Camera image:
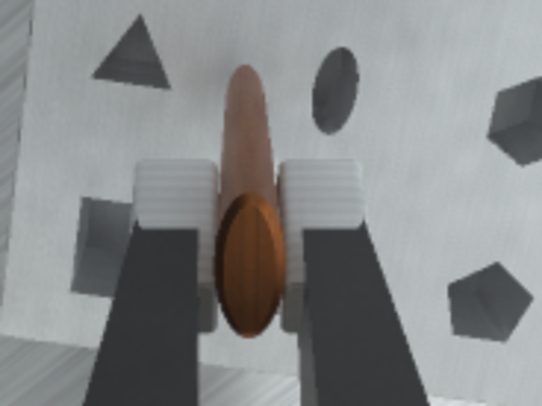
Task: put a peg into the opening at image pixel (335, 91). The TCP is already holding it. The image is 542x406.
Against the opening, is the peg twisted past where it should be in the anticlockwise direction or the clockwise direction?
anticlockwise
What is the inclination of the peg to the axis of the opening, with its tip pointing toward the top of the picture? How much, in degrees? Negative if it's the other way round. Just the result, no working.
-1
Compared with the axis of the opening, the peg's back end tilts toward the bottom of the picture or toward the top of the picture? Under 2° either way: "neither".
neither
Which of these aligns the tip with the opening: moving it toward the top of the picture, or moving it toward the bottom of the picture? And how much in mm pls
Up, 0.9 mm
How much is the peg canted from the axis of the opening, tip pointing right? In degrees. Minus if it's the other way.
+1
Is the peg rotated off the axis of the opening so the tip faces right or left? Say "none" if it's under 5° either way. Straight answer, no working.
none
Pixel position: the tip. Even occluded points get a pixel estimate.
(245, 107)
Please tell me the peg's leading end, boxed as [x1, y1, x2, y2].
[230, 69, 260, 143]
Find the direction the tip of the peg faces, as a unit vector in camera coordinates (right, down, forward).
[0.02, -0.24, 0.97]
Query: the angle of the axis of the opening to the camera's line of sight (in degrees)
14°
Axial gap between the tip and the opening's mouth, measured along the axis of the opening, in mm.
Unclear from nearly end-on: about 0 to 15 mm. A side view would help.
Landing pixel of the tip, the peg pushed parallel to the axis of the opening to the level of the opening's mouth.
(243, 95)
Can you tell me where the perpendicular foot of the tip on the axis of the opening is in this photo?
(341, 102)
